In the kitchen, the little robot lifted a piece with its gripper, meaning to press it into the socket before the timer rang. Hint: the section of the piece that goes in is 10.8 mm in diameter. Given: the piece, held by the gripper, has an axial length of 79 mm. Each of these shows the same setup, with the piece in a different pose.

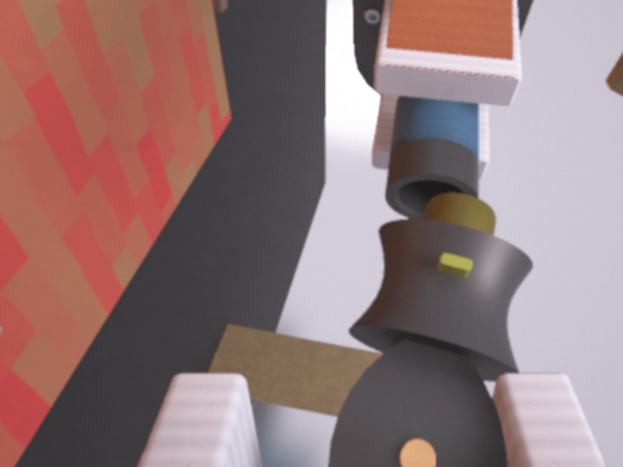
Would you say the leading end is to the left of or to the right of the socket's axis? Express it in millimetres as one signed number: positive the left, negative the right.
-5.1
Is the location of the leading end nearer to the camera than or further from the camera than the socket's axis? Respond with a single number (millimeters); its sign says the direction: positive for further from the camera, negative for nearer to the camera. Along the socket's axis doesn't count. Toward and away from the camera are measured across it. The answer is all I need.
-11.6
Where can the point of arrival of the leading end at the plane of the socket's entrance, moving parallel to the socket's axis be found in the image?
[462, 165]

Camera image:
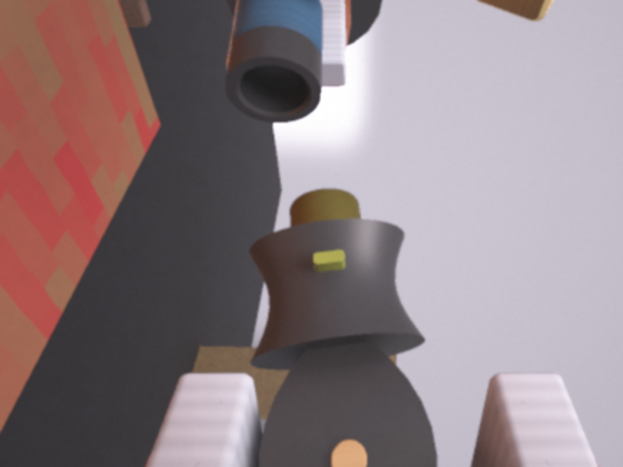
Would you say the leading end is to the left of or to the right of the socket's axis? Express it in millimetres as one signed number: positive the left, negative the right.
-9.2
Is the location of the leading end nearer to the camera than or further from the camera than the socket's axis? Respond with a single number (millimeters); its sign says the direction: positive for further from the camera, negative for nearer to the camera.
-2.1
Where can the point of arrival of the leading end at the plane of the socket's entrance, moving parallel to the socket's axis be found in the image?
[325, 88]

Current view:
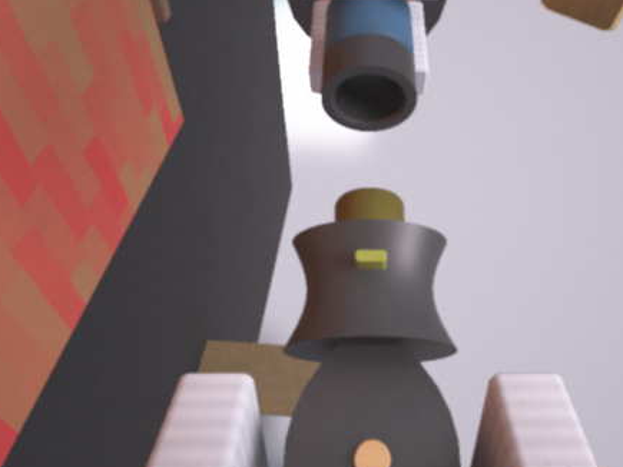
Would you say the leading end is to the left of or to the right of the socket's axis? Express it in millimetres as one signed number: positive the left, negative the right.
0.0
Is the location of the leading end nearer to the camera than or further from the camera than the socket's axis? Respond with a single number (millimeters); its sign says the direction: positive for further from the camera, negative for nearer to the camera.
0.0
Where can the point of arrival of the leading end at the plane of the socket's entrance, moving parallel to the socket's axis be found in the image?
[368, 101]

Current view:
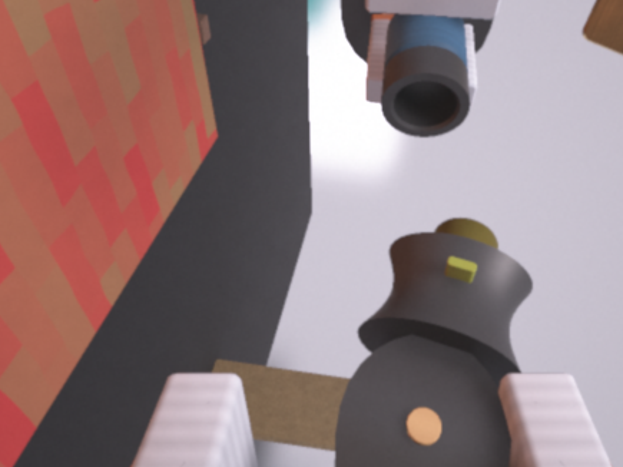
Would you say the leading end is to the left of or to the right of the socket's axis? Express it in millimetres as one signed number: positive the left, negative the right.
-6.8
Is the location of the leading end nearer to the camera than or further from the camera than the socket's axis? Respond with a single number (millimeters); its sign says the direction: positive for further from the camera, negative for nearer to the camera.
+4.5
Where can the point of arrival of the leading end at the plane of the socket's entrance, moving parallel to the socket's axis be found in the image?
[460, 122]

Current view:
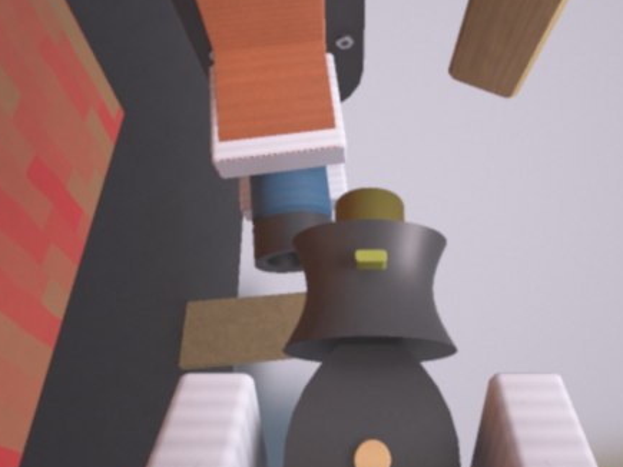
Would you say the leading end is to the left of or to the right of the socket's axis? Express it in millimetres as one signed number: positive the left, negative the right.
-14.0
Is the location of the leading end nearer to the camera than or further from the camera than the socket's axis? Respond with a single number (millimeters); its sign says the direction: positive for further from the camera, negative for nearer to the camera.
-29.0
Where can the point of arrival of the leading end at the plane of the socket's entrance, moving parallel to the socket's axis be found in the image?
[368, 197]

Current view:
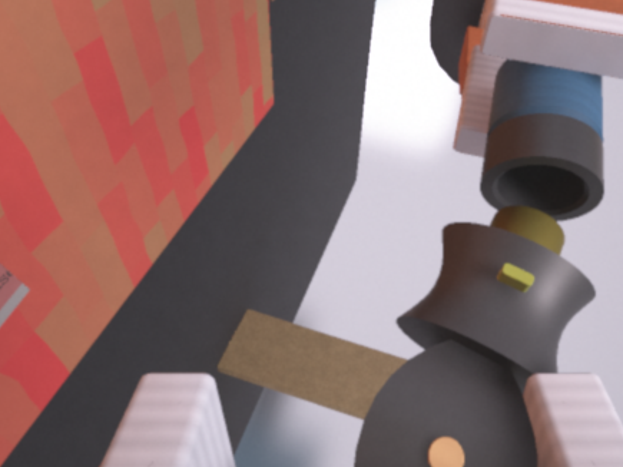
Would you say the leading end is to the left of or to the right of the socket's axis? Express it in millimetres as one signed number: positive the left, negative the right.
+1.1
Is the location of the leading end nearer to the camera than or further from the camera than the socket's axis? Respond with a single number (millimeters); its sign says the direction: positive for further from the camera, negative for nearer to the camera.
+4.0
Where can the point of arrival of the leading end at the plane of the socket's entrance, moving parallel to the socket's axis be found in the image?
[530, 206]

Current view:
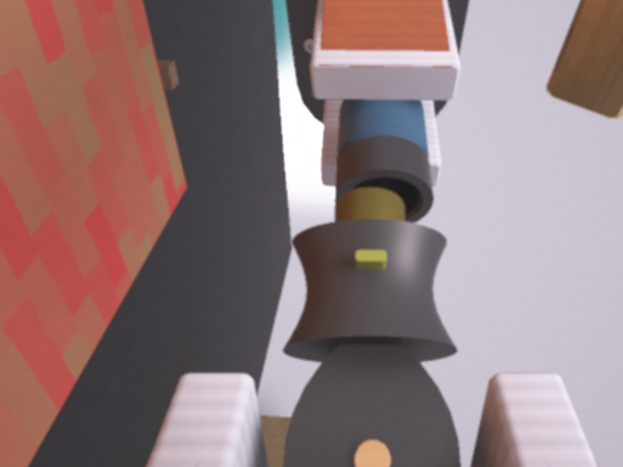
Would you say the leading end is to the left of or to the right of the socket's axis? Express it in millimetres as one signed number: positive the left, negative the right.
+2.4
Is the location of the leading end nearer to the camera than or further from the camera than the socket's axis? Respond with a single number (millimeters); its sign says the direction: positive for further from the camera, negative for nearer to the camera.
-7.3
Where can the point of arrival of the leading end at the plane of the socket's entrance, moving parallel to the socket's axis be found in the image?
[369, 175]
